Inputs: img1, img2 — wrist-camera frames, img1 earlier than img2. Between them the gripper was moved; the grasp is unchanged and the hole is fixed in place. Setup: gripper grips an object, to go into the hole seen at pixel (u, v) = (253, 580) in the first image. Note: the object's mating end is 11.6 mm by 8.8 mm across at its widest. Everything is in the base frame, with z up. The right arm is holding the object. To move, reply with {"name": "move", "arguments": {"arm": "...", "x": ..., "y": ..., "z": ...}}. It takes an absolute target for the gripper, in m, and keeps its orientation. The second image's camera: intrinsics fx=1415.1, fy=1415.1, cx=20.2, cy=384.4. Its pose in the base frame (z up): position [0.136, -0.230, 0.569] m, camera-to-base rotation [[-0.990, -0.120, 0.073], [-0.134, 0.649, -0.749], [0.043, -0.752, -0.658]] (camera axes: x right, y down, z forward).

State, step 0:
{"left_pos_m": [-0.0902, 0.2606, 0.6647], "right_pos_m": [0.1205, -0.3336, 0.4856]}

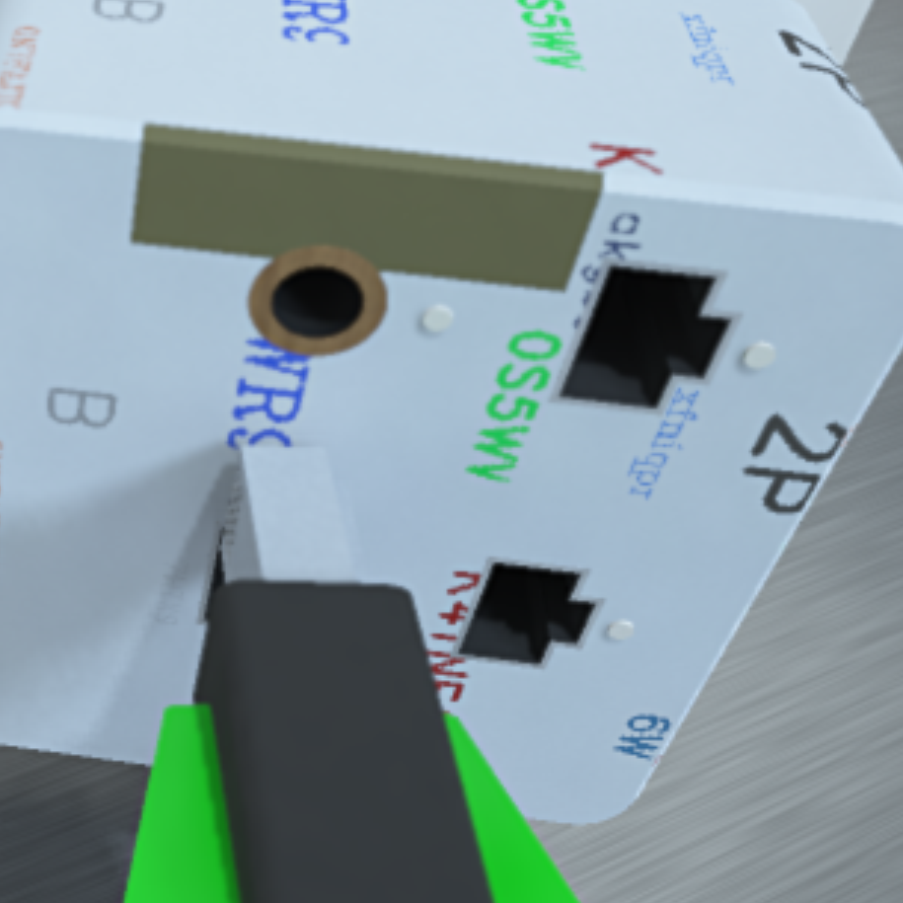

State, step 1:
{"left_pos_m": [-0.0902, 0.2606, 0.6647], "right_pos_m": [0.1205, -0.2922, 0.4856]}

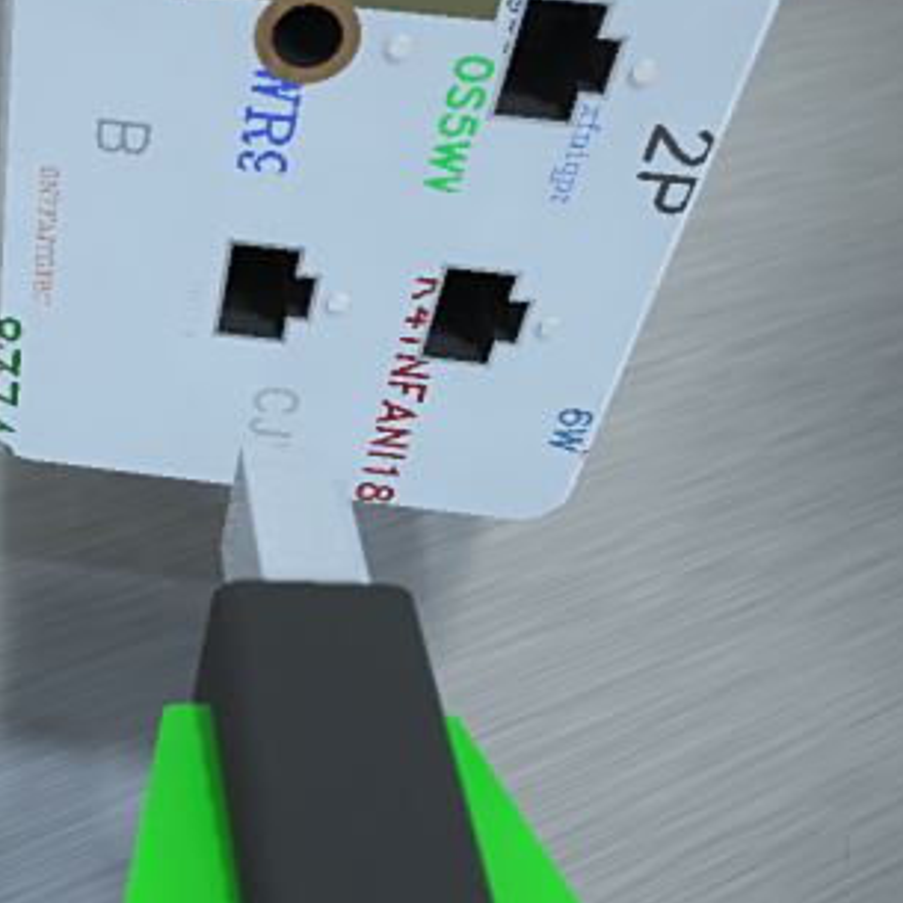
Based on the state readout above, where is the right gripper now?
[0.1205, -0.2922, 0.4856]
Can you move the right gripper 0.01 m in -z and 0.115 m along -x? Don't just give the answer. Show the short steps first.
Now at [0.1205, -0.2922, 0.4856]
Move by [-0.1150, 0.0000, -0.0100]
x: 0.1205 - 0.1150 = 0.0055
y: -0.2922 + 0.0000 = -0.2922
z: 0.4856 - 0.0100 = 0.4756
=> {"name": "move", "arguments": {"arm": "right", "x": 0.0055, "y": -0.2922, "z": 0.4756}}
